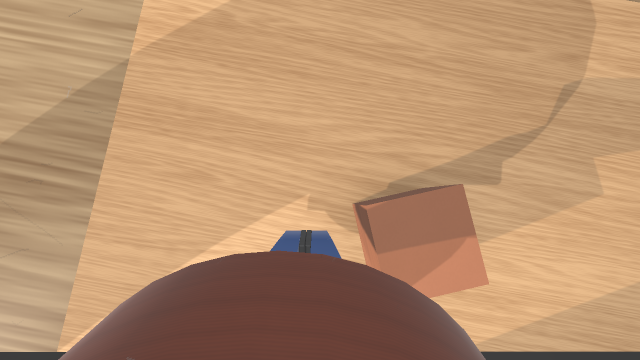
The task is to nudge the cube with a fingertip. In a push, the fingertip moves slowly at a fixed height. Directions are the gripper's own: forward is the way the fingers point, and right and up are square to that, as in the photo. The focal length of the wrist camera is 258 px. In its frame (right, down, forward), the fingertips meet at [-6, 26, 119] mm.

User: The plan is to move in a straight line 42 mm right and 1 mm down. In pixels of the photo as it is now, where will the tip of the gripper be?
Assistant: [397, 238]

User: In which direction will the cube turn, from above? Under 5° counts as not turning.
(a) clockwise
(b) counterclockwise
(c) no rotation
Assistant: c

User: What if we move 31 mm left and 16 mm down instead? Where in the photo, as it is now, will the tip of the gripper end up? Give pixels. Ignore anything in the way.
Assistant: [241, 267]
